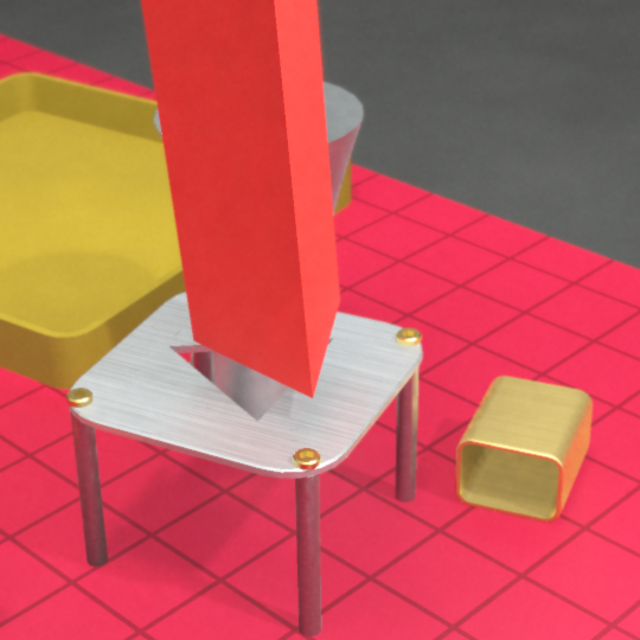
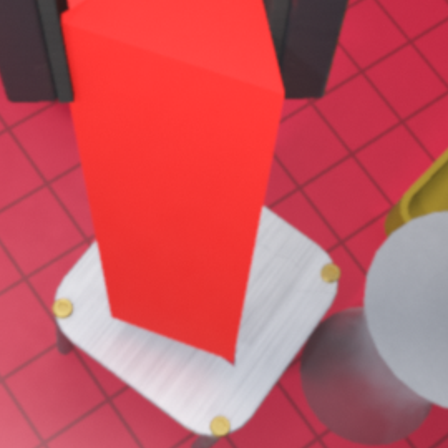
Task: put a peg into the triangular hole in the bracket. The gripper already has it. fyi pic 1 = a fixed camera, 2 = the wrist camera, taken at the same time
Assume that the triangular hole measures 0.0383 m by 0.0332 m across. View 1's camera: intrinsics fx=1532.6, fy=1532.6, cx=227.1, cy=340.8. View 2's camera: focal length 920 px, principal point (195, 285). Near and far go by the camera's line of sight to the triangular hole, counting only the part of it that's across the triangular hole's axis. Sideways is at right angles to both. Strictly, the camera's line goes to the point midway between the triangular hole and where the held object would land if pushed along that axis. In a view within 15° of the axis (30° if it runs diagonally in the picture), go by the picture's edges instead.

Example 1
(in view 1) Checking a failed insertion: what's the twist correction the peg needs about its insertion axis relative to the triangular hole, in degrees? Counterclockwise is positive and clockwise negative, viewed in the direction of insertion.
-15°

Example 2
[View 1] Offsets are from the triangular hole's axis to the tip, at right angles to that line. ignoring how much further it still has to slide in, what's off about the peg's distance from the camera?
it's too close

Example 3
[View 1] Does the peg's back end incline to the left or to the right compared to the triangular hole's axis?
Left

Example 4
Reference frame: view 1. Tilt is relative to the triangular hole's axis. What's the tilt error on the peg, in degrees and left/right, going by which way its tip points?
4° right

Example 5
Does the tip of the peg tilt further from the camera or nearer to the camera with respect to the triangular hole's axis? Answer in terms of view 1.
Further

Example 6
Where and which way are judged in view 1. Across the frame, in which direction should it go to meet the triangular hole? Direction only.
left

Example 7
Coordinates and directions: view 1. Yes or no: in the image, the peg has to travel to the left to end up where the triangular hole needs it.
Yes
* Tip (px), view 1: (281, 345)
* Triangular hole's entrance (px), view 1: (253, 367)
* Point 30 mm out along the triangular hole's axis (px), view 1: (248, 248)
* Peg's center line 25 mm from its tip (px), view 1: (271, 251)
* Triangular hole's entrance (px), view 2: (202, 295)
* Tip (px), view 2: (184, 306)
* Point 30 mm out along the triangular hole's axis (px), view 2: (217, 261)
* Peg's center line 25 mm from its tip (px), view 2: (185, 270)
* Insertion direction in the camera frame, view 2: [-0.12, 0.30, 0.95]
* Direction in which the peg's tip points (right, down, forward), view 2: [-0.02, 0.38, 0.93]
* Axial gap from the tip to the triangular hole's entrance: 8 mm
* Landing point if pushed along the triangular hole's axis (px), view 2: (181, 314)
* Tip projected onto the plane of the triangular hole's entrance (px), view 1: (282, 378)
